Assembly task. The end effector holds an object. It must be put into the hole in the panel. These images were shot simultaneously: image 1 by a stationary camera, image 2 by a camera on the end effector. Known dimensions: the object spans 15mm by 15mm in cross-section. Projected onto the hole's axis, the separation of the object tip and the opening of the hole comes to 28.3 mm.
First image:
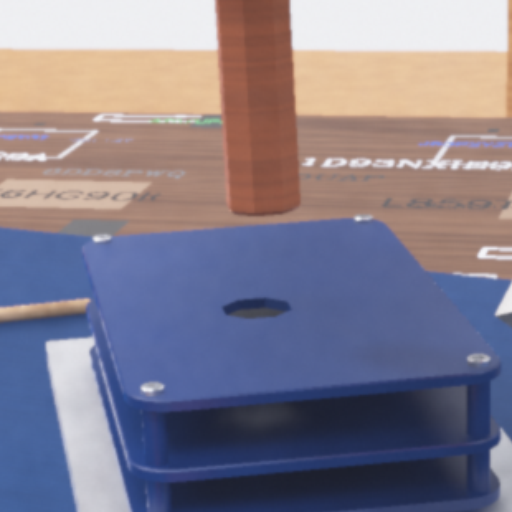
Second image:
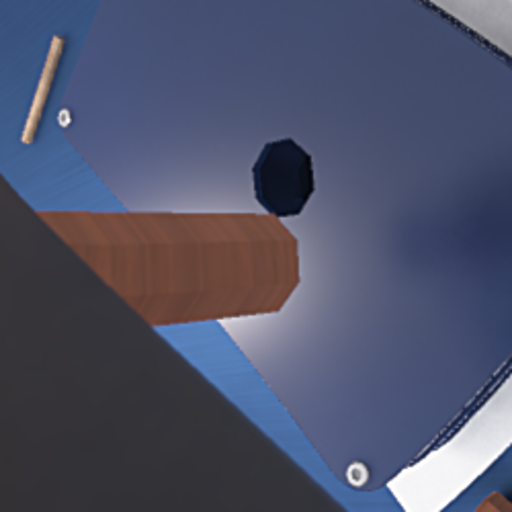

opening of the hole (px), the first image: [256, 308]
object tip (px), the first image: [263, 209]
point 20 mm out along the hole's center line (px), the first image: [253, 222]
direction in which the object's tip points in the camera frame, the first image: [0.06, 0.95, 0.31]
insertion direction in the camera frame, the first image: [0.04, 0.93, 0.36]
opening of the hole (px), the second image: [282, 178]
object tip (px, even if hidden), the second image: [265, 263]
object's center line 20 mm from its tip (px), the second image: [175, 268]
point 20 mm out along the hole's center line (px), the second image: [220, 177]
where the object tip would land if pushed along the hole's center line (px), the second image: [352, 252]
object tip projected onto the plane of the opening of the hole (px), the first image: [268, 336]

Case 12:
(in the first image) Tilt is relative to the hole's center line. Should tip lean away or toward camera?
away

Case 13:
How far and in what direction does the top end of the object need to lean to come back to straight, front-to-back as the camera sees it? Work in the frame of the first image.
3° toward the camera

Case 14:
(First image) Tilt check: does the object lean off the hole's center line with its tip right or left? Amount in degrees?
1° right

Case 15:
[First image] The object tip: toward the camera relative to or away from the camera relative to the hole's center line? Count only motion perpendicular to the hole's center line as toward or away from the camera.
toward

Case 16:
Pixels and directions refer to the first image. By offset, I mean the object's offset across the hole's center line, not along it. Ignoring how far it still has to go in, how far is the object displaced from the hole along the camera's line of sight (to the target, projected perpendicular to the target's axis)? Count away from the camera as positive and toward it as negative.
-21.5 mm

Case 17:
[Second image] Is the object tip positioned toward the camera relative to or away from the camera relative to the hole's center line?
toward

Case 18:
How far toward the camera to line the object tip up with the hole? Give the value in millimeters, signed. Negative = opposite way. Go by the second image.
-15.9
